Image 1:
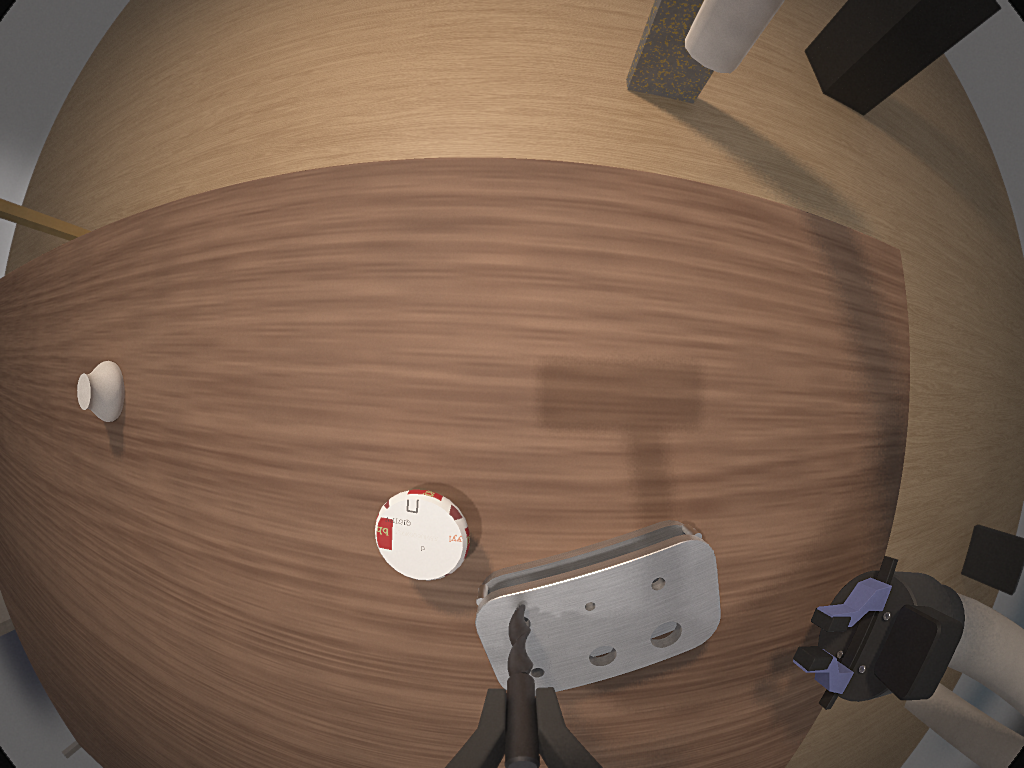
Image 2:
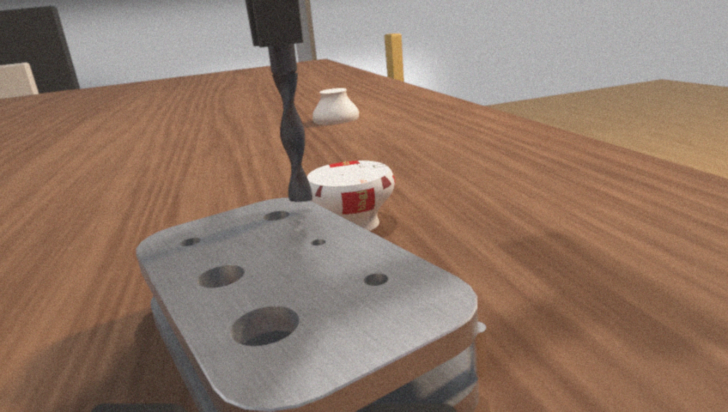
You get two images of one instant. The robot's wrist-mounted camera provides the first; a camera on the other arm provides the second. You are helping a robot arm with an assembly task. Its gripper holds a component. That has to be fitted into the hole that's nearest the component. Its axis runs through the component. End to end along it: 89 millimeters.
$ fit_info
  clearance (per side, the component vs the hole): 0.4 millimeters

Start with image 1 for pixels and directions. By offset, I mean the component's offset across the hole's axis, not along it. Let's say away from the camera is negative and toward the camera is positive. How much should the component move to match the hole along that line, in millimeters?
-10.4 mm

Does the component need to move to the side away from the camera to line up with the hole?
Yes

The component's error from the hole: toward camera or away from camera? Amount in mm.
Toward camera, 10.4 mm.
